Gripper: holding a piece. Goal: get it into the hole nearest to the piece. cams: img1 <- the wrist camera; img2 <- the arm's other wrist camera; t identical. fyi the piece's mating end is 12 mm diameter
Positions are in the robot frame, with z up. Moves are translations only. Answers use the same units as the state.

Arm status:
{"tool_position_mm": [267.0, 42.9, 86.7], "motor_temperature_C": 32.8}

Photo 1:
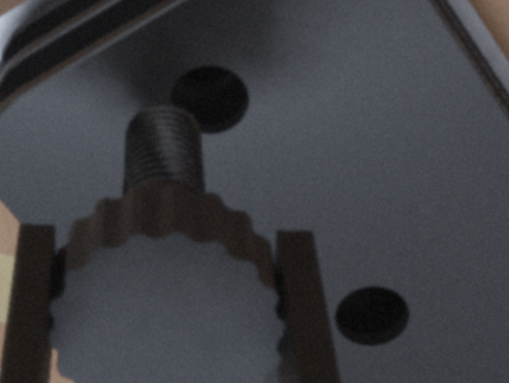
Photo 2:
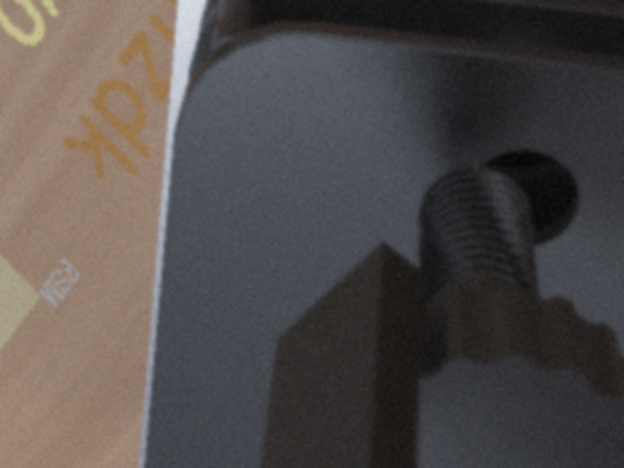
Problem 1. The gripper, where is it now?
[267.0, 42.9, 86.7]
